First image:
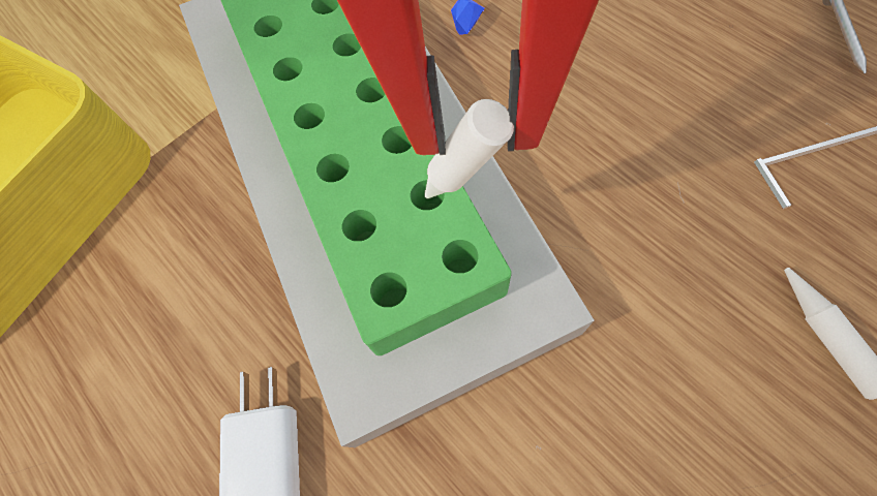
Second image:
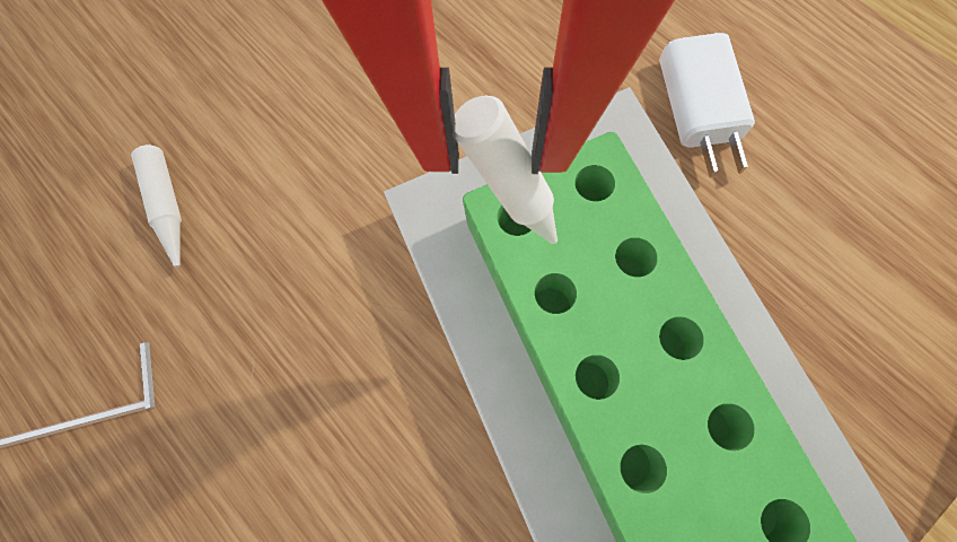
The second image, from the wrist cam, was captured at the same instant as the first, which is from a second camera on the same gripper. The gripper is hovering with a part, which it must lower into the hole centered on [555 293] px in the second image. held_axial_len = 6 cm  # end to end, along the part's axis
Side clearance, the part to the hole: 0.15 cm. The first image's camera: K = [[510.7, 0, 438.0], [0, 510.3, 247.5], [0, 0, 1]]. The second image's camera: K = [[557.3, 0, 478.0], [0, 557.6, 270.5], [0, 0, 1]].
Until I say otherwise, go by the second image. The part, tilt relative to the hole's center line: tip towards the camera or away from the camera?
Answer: Towards
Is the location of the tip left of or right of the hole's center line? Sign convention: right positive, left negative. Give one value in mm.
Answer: -5
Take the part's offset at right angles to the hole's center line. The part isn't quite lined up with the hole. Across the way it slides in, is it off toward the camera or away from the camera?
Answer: away
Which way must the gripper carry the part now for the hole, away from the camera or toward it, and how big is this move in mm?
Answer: Toward the camera, 10 mm.
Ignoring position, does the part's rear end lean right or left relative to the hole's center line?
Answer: Left
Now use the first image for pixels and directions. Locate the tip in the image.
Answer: [427, 195]
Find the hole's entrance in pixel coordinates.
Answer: [427, 194]
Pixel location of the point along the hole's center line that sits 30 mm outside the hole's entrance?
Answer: [420, 154]
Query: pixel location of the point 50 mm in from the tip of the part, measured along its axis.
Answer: [477, 137]
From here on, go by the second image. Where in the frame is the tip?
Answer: [553, 240]
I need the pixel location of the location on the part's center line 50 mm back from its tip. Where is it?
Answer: [493, 144]
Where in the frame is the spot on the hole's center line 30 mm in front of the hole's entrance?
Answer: [564, 268]
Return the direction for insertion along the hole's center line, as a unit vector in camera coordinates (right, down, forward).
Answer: [0.05, 0.28, 0.96]
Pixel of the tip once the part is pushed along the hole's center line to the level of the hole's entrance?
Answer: [549, 260]
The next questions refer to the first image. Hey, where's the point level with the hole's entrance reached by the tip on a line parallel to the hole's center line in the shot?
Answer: [432, 219]
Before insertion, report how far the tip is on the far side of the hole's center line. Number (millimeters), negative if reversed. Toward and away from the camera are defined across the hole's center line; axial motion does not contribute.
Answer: -12
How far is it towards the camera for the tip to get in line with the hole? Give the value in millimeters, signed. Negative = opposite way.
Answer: -12
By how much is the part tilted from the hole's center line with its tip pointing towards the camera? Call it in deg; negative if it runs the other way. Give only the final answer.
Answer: -13
